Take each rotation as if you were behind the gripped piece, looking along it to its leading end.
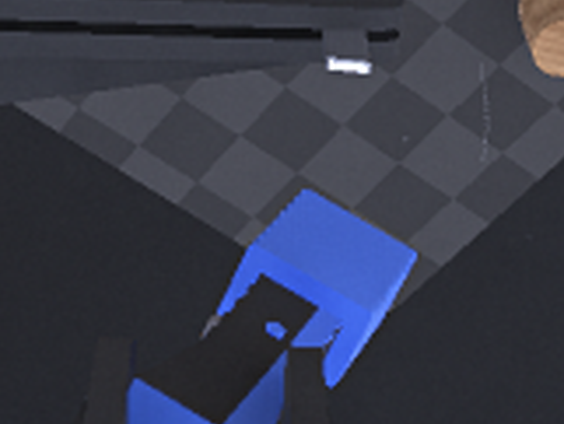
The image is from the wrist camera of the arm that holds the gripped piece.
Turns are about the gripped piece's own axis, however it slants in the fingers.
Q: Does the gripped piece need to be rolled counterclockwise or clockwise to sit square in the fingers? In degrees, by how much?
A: Counterclockwise, 20 degrees
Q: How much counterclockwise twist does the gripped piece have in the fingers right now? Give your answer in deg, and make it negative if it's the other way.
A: -20
